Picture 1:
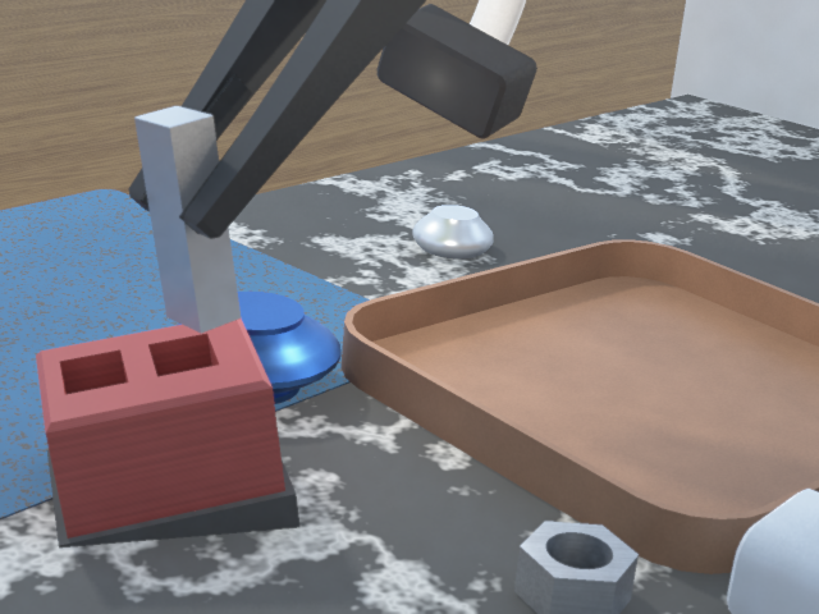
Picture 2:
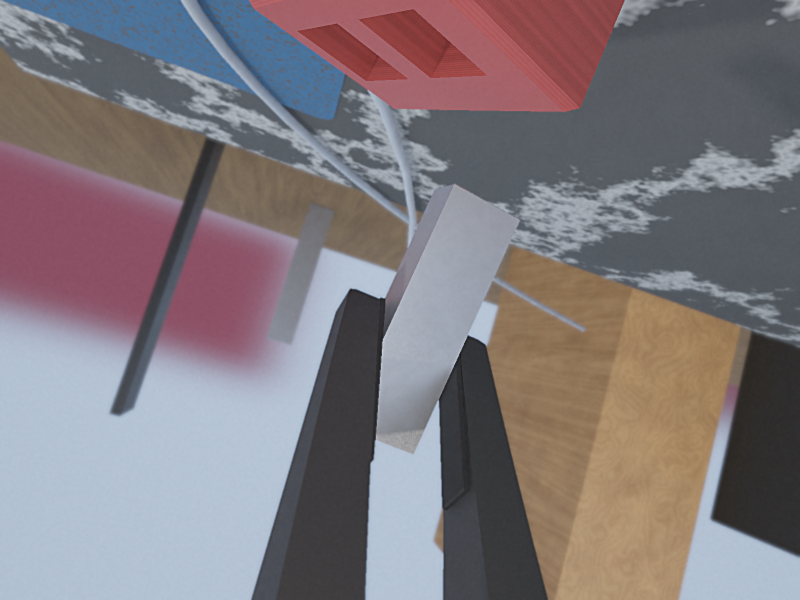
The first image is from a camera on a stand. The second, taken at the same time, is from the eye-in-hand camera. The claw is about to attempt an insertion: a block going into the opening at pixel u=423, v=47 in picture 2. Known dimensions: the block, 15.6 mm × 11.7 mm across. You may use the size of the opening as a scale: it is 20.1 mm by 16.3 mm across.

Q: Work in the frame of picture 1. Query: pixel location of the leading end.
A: (203, 318)

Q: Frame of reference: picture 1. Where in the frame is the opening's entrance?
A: (183, 354)

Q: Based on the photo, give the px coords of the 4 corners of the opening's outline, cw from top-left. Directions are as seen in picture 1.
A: (147, 344), (207, 333), (219, 364), (157, 376)

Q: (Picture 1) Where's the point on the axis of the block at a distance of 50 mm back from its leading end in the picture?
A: (174, 121)

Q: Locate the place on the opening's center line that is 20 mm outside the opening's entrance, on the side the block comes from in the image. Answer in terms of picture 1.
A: (172, 286)

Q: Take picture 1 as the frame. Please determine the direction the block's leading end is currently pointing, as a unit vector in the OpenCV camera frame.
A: [0.08, 0.92, 0.39]

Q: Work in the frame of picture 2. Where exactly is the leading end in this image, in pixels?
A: (476, 203)

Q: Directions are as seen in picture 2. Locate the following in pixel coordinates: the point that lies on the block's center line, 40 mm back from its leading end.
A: (395, 381)

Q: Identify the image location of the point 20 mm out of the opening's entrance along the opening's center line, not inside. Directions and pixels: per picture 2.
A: (381, 147)

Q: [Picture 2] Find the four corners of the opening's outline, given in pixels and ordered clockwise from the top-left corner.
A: (358, 19), (413, 9), (487, 75), (430, 78)

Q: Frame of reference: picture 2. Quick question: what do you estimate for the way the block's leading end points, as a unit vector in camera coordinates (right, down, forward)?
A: [0.42, -0.91, 0.03]

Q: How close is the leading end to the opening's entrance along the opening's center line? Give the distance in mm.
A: 20 mm

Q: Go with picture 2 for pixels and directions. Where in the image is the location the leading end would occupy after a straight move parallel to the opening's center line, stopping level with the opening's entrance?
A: (514, 112)

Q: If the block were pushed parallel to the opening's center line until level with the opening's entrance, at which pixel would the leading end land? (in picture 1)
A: (214, 390)

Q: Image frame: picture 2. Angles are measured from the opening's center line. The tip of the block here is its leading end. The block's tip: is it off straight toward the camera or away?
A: Away, by 2°.

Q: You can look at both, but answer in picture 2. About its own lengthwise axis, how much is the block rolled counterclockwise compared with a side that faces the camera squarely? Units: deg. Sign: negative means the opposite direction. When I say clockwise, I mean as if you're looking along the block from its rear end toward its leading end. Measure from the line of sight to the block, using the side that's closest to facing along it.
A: -19

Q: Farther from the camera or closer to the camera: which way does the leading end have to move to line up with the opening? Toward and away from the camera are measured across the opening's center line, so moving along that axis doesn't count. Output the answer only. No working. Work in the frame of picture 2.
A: Closer

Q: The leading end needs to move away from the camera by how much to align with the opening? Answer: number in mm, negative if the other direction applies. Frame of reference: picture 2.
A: -11

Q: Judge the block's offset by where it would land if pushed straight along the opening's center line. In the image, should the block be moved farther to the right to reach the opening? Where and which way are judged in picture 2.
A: No

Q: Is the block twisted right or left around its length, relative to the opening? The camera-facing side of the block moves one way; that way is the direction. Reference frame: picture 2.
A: Left

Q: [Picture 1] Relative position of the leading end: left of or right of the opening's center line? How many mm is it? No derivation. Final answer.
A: Right, 7 mm
